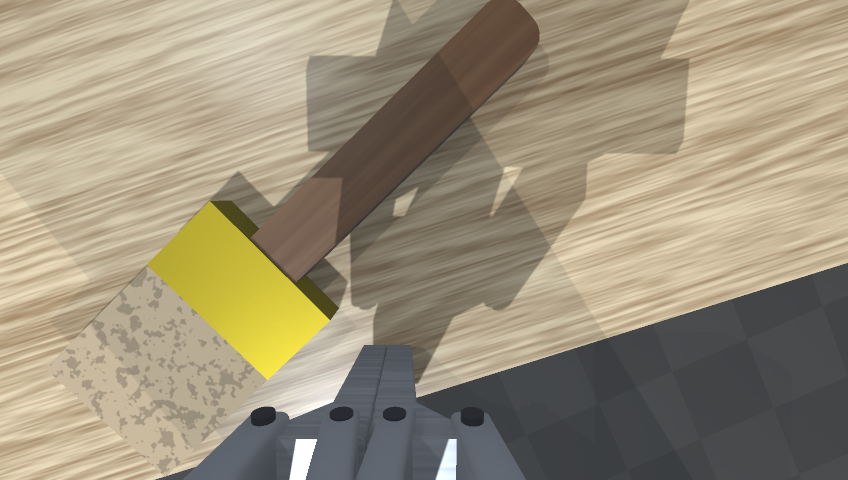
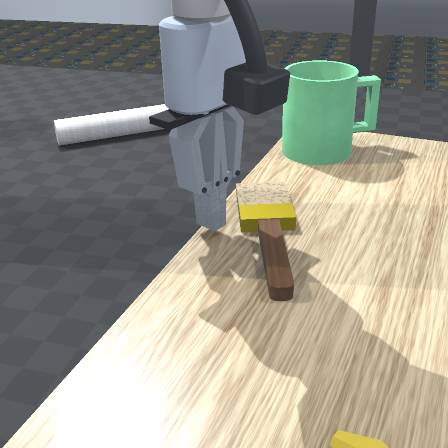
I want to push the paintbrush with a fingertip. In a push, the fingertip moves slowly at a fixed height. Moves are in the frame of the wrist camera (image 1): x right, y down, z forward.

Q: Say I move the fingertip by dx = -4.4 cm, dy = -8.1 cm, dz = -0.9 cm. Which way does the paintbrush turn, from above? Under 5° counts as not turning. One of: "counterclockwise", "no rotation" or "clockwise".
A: counterclockwise

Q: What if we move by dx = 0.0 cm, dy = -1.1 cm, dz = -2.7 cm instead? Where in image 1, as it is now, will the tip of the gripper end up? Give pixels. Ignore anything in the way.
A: (377, 370)

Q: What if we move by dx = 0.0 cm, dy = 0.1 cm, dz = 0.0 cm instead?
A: (387, 382)
